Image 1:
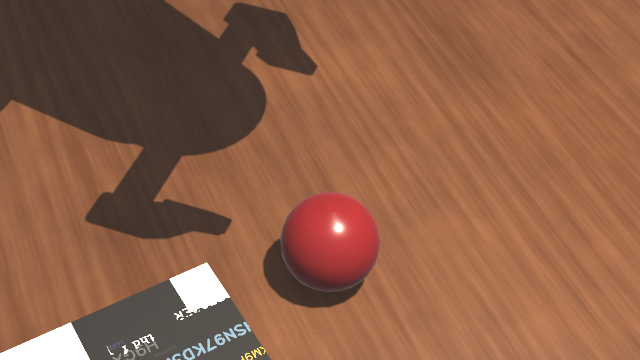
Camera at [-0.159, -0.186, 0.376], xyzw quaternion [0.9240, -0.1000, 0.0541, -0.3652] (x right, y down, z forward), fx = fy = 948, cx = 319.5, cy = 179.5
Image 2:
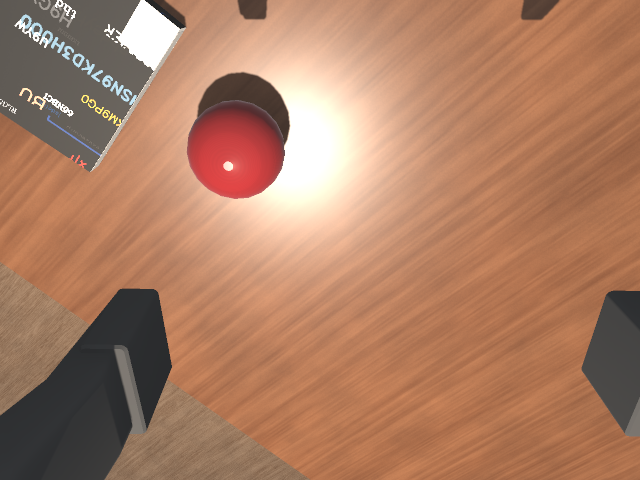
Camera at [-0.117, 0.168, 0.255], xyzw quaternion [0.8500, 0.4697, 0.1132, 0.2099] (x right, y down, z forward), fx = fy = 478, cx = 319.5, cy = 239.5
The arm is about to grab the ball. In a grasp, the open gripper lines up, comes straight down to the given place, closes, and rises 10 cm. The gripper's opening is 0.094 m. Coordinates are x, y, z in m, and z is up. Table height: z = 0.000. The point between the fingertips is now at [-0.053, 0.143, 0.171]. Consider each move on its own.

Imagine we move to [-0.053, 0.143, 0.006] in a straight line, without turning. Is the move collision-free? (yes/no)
no

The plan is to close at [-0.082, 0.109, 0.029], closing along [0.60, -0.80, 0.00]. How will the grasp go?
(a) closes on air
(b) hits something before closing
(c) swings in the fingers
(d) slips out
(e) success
e

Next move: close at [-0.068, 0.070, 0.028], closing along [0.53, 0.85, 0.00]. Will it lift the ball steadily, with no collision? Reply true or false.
false

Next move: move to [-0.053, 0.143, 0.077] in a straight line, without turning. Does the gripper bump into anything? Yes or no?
No

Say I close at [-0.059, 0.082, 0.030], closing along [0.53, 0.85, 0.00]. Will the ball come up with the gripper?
No

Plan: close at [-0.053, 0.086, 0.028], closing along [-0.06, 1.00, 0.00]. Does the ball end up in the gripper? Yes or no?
No
